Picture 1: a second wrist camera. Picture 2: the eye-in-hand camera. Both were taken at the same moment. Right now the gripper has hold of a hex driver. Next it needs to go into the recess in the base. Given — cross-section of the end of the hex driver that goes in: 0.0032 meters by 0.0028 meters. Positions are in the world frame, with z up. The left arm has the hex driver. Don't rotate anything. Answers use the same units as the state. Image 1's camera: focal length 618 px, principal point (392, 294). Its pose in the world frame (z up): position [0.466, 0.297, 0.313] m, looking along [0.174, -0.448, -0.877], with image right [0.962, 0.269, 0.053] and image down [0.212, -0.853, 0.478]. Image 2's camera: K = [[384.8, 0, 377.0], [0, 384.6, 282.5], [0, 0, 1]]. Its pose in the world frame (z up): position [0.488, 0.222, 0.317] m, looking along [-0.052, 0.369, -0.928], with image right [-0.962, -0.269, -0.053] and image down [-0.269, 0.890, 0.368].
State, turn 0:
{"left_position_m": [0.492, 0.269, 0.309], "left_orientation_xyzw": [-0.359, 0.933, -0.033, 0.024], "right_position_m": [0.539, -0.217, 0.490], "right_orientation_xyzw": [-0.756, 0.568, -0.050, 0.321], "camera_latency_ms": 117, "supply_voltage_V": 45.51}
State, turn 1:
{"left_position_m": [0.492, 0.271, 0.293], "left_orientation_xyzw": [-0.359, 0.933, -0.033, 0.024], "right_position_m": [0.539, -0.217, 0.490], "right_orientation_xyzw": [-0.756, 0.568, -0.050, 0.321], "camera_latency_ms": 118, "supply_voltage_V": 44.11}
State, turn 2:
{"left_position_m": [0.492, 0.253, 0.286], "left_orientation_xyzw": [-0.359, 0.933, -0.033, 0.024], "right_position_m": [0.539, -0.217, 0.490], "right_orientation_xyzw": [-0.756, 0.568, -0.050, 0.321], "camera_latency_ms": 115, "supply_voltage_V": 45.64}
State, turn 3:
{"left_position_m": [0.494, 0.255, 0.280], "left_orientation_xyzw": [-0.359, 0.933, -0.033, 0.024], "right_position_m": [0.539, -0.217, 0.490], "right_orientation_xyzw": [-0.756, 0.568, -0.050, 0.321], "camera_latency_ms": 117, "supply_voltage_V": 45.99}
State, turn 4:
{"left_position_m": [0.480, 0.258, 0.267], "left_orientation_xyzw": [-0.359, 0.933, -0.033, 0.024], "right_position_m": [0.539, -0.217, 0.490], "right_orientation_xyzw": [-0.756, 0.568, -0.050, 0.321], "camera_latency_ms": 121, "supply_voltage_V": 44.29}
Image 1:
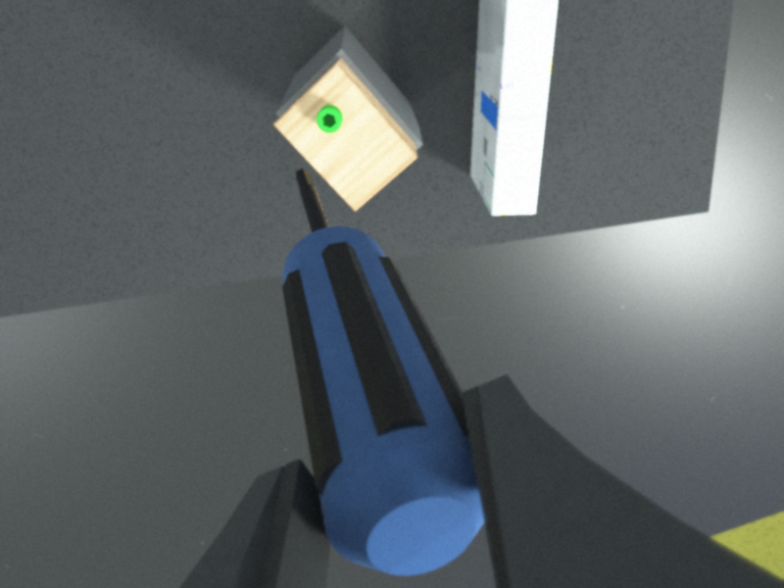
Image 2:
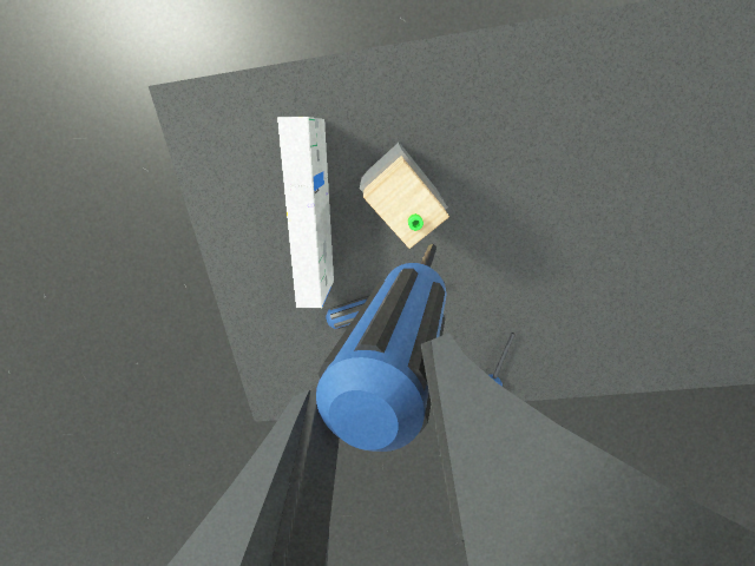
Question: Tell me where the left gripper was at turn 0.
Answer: [0.492, 0.269, 0.309]
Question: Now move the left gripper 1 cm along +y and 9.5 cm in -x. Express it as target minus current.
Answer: [-0.095, 0.010, 0.000]
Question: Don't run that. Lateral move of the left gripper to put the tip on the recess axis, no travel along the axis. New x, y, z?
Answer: [0.481, 0.262, 0.267]
